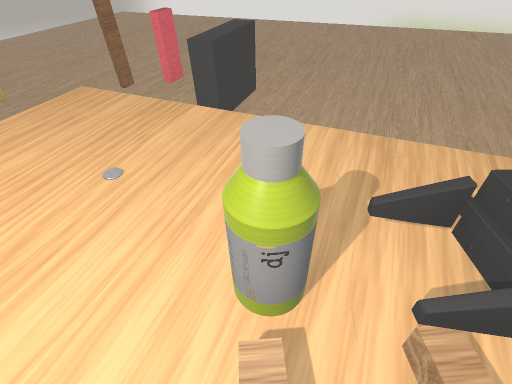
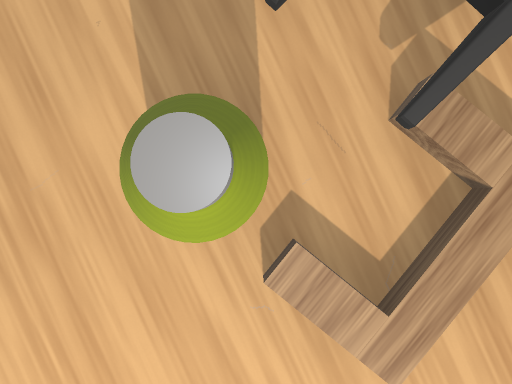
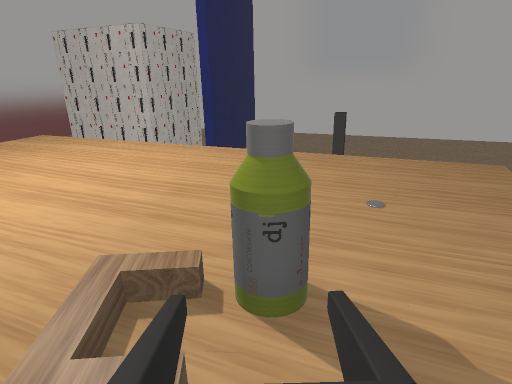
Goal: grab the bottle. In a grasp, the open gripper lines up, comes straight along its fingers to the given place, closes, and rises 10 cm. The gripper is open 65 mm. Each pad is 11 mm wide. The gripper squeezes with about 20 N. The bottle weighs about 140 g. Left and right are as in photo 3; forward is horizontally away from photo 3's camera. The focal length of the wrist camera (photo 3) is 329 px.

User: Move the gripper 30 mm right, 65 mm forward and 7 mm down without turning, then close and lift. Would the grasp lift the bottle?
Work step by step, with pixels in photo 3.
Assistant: Open fingertips: (252, 246) and (352, 243)
Their height above the table: 39 mm
Way in: a finger hits the bottle at (252, 255).
Answer: No.
